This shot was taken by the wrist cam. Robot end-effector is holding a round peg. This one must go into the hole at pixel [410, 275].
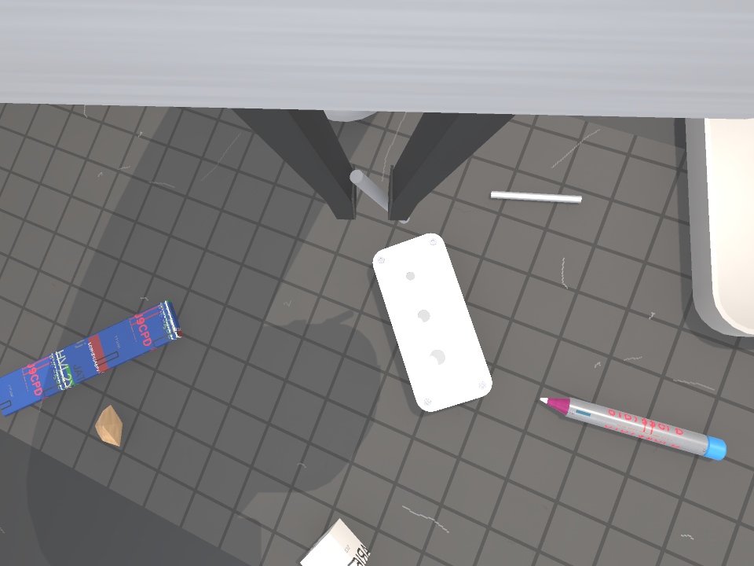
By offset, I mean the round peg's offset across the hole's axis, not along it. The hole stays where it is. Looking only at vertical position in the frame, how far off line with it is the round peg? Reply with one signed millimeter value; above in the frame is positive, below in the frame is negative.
+10 mm

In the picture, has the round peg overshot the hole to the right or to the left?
It has overshot to the right.

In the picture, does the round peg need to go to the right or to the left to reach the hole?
It needs to go to the left.

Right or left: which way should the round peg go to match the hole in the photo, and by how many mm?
Left, 8 mm

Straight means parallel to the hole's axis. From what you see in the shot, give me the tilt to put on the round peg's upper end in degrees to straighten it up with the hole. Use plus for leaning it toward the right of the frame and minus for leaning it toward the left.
9°

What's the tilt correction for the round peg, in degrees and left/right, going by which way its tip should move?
9° left
